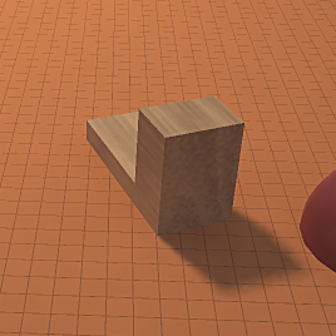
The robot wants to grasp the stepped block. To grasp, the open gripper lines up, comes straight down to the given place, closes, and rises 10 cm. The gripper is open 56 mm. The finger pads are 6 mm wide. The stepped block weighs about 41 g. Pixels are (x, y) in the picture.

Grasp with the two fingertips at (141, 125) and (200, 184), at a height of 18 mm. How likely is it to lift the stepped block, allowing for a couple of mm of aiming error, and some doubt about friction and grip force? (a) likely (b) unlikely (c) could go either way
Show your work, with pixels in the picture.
Way in: a finger hits the stepped block at (205, 128).
Answer: b
